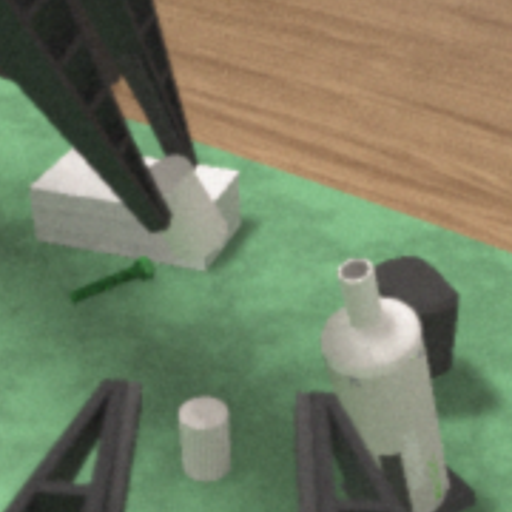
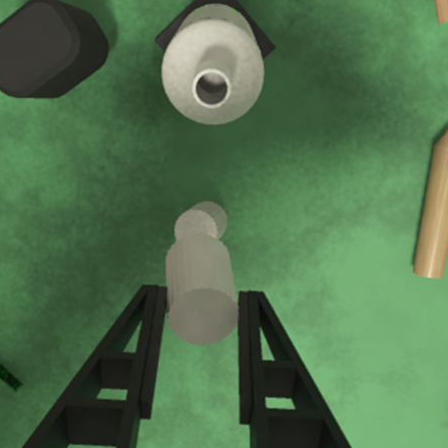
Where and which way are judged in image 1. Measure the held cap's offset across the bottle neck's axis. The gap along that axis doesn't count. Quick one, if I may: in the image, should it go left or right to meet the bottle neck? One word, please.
right
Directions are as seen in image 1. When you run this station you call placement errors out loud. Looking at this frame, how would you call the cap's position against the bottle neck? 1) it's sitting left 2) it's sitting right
1
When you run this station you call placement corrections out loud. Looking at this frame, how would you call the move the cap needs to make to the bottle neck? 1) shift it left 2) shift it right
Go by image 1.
2
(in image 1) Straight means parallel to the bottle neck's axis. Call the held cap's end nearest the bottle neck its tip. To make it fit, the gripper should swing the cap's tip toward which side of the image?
Left
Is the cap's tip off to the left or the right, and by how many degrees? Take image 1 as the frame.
The right, 10°
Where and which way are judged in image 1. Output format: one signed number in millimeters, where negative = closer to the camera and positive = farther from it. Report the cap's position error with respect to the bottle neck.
18.7
